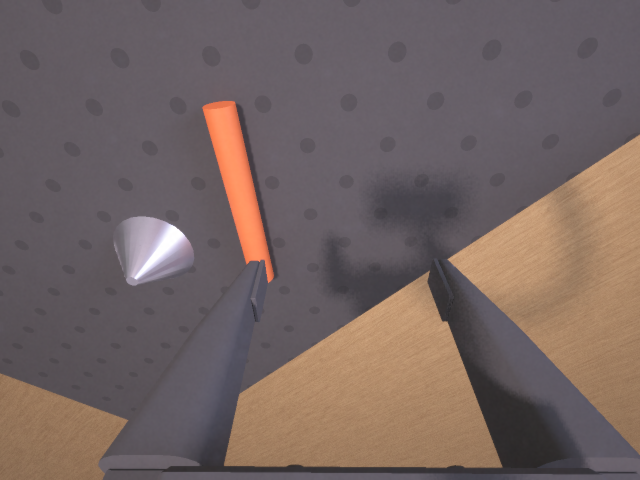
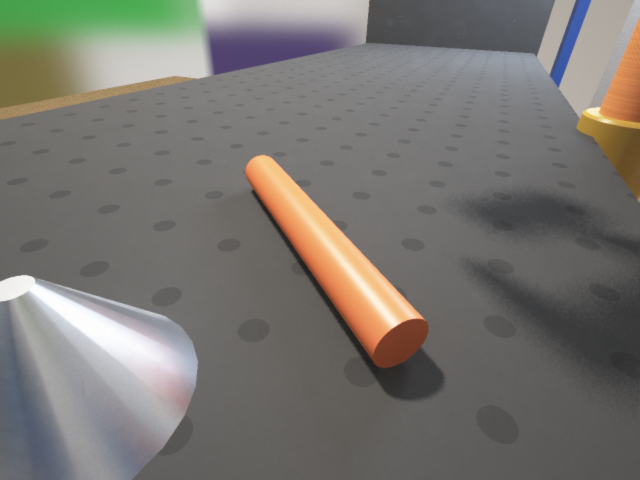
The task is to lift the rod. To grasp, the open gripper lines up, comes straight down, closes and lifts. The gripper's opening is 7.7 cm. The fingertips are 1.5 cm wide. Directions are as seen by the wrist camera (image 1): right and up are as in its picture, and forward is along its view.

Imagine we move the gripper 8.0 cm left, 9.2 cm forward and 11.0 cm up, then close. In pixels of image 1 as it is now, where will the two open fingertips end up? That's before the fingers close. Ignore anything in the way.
(180, 114) and (282, 112)

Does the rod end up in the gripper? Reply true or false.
true

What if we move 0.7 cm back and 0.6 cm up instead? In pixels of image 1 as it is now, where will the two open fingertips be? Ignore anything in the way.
(263, 259) and (435, 257)

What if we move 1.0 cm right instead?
(286, 271) and (450, 270)

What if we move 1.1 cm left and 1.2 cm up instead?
(243, 246) and (406, 245)

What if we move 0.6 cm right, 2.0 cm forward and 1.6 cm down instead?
(283, 297) and (427, 296)
